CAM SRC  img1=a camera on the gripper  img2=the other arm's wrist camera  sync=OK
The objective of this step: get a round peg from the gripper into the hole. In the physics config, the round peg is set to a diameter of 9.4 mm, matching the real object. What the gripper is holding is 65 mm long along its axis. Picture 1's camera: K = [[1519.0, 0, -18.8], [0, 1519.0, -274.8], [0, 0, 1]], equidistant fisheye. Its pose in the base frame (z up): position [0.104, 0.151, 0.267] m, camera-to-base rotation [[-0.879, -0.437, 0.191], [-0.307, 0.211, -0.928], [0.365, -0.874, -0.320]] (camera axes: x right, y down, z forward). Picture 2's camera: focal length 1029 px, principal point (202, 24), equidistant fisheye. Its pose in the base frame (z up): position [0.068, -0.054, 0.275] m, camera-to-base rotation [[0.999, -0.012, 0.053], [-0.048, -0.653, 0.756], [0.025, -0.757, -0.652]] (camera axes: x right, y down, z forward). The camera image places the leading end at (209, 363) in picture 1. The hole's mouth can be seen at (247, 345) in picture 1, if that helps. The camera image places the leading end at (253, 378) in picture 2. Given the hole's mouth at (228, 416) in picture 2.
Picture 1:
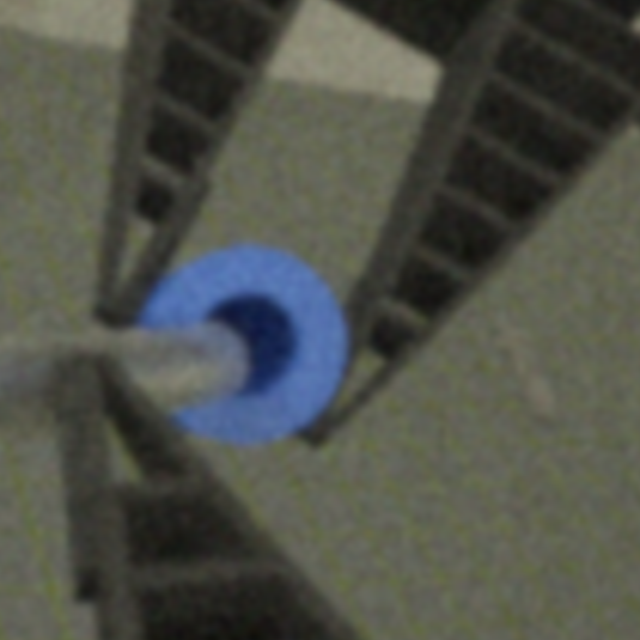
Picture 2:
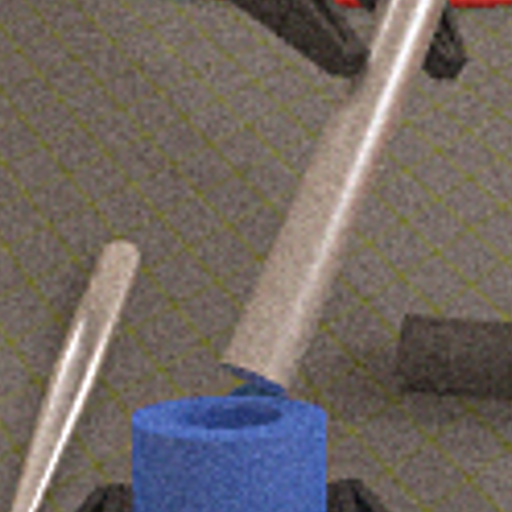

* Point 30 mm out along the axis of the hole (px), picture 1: (301, 338)
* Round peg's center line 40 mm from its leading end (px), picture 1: (33, 388)
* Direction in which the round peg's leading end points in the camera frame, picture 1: [0.53, 0.31, 0.79]
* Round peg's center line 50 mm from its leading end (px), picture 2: (391, 53)
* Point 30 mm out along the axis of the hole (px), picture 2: (223, 171)
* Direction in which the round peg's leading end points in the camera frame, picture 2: [-0.41, 0.80, -0.44]
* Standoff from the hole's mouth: 4 mm
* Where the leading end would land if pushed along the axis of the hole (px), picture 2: (254, 407)
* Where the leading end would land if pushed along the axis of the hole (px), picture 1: (204, 363)
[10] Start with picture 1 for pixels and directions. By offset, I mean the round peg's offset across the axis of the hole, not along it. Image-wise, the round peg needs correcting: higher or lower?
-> Higher
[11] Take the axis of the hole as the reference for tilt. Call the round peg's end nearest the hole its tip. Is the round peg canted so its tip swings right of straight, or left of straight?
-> Right
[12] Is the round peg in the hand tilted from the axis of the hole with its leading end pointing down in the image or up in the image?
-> Up
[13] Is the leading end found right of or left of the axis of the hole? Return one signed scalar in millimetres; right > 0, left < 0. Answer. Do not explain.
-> -5
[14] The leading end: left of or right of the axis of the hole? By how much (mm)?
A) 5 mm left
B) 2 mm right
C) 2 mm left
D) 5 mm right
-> A
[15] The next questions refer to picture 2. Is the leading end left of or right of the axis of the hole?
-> Right
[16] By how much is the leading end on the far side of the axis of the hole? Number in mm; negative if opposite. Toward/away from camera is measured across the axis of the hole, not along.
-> 4
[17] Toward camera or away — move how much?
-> 4 mm toward the camera.
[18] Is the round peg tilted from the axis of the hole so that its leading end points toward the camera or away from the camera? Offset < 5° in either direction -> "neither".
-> Toward
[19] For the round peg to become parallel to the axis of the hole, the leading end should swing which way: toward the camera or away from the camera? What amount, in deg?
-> Away, 21°
